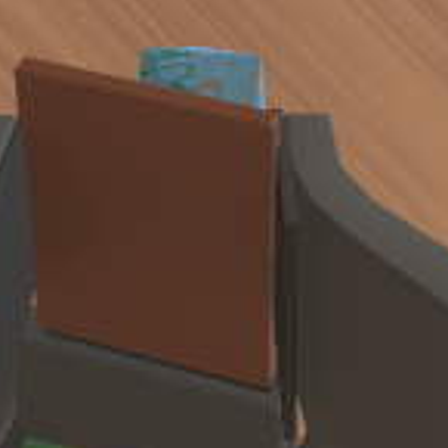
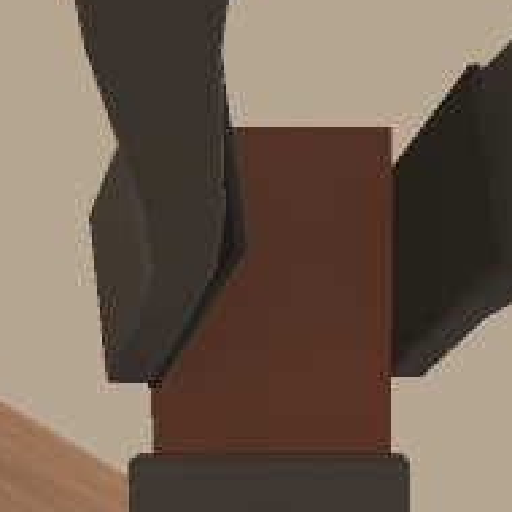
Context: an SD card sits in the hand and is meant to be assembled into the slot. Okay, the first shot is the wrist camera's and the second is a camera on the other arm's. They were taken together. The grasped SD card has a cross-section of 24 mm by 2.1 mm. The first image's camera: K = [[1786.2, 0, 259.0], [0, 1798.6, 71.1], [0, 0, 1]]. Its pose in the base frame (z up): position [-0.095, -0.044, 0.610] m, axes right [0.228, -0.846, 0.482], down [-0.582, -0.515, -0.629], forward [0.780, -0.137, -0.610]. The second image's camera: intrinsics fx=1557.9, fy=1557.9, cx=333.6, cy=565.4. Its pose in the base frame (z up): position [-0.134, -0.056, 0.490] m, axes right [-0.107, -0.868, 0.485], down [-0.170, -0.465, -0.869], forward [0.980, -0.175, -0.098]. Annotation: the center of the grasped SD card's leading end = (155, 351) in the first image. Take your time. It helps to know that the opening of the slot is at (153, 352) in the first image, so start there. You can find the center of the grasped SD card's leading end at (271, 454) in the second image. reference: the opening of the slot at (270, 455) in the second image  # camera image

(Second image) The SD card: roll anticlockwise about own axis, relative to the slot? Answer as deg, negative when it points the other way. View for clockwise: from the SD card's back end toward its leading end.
0

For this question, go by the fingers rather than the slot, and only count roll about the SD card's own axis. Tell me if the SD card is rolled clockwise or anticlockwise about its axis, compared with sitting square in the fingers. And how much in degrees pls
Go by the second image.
clockwise, 20°

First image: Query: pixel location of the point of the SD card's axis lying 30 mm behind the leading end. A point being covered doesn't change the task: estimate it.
(145, 107)

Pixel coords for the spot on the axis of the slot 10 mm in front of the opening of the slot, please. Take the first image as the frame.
(150, 276)

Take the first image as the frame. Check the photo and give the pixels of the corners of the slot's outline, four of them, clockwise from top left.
(44, 312), (277, 373), (268, 393), (32, 330)

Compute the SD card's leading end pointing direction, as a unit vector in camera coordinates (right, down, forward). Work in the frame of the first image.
[-0.01, 0.80, 0.60]

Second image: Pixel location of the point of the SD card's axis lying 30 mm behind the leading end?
(269, 148)

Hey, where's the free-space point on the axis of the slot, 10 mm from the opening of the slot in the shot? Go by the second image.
(269, 356)

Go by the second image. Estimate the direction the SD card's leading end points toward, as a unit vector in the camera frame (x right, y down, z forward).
[0.00, 0.98, 0.18]

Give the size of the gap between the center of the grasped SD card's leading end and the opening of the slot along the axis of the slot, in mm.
0 mm

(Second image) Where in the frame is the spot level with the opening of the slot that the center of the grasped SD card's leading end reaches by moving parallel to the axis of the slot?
(271, 455)

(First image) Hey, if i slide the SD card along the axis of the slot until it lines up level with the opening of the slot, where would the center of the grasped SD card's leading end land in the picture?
(155, 352)
